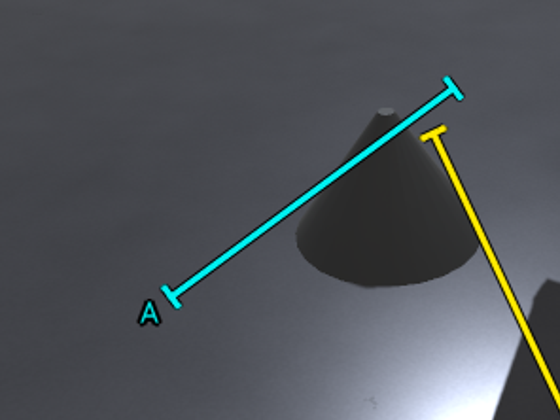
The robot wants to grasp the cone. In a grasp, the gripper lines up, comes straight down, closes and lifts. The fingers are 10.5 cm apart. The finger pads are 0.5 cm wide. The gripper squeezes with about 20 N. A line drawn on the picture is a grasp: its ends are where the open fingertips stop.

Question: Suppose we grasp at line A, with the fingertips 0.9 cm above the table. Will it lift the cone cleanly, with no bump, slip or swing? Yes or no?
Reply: No
